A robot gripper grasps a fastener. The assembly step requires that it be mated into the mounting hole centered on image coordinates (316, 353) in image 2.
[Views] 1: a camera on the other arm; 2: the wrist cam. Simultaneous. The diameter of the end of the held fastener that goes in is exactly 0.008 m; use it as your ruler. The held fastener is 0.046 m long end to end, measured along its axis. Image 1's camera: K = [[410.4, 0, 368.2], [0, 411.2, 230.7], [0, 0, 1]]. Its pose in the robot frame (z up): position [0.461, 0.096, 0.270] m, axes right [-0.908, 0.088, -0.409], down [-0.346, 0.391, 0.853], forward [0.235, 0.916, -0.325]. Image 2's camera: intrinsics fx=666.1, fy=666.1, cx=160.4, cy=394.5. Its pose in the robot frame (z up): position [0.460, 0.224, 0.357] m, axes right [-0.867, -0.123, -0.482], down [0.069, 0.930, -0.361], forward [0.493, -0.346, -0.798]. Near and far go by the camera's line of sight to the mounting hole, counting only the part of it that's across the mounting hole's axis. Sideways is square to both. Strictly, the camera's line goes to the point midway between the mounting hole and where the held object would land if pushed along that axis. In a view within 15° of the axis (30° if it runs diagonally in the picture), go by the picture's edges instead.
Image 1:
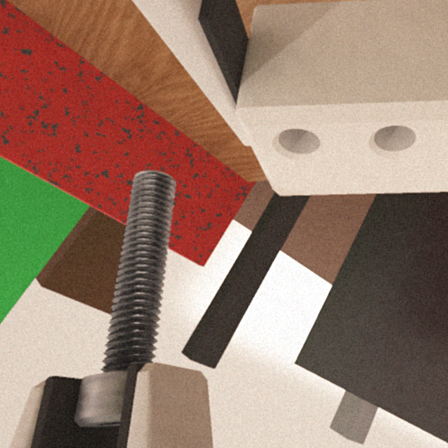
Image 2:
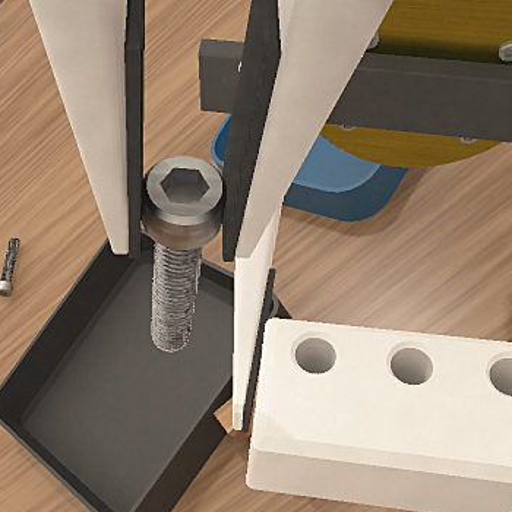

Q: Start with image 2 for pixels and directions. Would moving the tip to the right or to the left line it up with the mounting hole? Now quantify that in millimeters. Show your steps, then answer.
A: Tip at (170, 335), mounting hole at (316, 353)
Gap along the axis ≈ 5.7 mm
Pushed straight in, it lands at (172, 348)
Its miss has a component of 144.1 px to the left
Scale that way ≈ 4.78 px/mm
Offset = 144.1 / 4.78 = 30.1 mm
Answer: right, 30.1 mm
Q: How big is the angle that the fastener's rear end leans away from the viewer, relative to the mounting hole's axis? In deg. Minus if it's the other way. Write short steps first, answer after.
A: Tip at (170, 335)
30 mm back along its center line: (178, 250)
If it were straight, that would be at (158, 248)
The difference has a component of 0.1 px toward the viewer
At about 5.11 px/mm, that's 0.1 / 5.11 = 0.0 mm
Its rear end leans asin(0.0 / 30) = 0° that way
Answer: 0
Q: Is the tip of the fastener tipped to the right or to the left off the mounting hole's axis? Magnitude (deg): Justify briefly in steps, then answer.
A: Tip at (170, 335)
30 mm back along its center line: (178, 250)
If it were straight, that would be at (158, 248)
The difference has a component of 19.9 px to the right
At about 6.06 px/mm, that's 19.9 / 6.06 = 3.3 mm
Its rear end leans asin(3.3 / 30) = 6° that way, so its tip points to the left
Answer: left, 6 deg
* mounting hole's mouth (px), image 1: (299, 145)
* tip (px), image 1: (155, 180)
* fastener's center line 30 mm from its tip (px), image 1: (134, 324)
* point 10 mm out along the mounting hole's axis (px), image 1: (295, 187)
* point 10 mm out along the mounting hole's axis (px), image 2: (323, 330)
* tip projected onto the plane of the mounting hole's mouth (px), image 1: (161, 157)
